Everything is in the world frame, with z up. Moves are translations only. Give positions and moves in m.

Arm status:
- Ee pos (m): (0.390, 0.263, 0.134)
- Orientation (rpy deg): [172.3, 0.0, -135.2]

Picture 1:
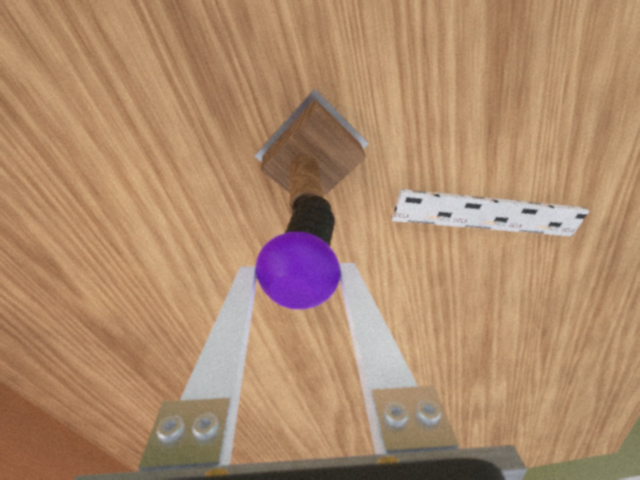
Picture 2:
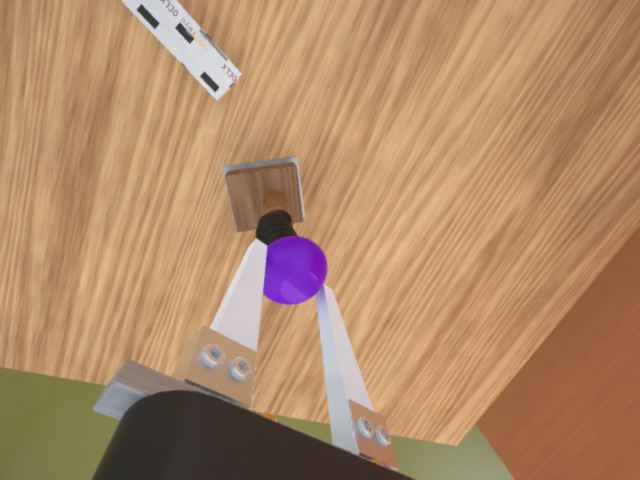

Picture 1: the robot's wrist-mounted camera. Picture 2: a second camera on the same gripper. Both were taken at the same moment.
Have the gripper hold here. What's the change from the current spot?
(0.000, 0.000, 0.000)
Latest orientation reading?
[172.3, 0.0, -135.2]
